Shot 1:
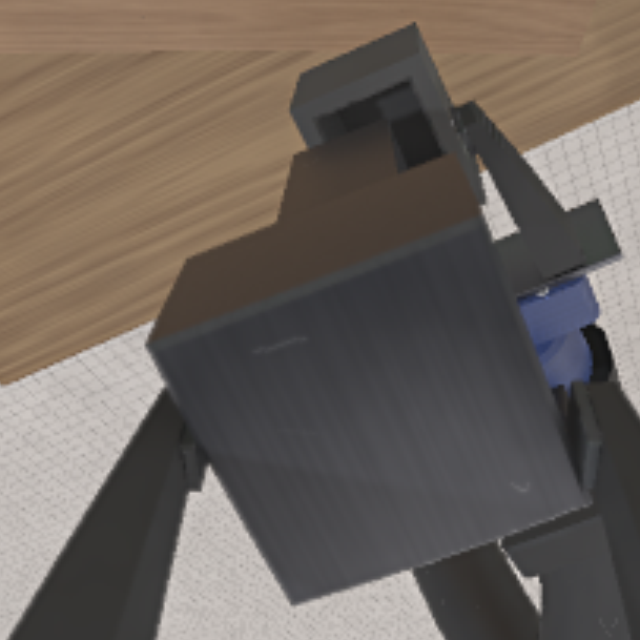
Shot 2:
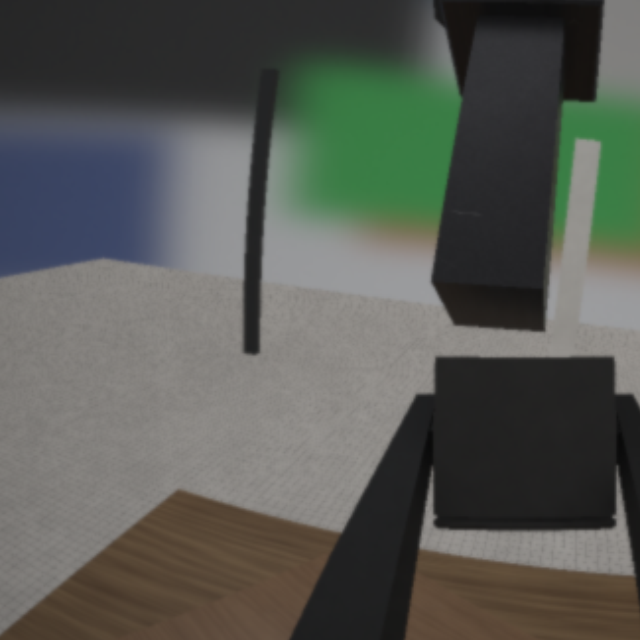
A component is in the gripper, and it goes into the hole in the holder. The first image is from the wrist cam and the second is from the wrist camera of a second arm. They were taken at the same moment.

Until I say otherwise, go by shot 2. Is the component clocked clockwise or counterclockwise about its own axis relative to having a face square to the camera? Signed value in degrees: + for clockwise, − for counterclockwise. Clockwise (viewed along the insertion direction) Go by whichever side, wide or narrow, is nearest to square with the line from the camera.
7
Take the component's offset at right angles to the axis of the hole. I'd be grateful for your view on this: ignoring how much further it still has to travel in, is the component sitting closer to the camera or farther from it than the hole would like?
closer
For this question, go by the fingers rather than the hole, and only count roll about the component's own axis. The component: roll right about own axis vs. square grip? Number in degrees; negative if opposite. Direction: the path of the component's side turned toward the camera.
21
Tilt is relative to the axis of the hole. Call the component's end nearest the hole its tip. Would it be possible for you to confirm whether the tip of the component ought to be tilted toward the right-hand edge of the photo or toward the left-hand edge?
It ought to be tilted toward the right-hand edge.
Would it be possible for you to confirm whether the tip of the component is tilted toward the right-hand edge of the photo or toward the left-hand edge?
It is tilted toward the left-hand edge.
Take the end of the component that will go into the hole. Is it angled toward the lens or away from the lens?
Toward the lens
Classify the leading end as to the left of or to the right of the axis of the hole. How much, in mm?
left, 7.1 mm
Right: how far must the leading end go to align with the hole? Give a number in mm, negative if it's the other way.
7.1
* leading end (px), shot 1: (365, 196)
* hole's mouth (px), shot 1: (390, 157)
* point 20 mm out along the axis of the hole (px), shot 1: (390, 190)
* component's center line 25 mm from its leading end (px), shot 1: (367, 228)
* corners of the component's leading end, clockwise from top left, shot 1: (293, 154), (386, 117), (435, 237), (345, 272)
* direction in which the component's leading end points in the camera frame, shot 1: [-0.04, -0.25, 0.97]
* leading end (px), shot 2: (493, 309)
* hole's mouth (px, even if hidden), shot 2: (524, 368)
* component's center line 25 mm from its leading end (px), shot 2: (504, 211)
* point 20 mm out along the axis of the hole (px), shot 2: (524, 282)
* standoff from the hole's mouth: 13.3 mm
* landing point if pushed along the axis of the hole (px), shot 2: (492, 367)
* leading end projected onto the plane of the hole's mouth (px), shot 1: (366, 174)
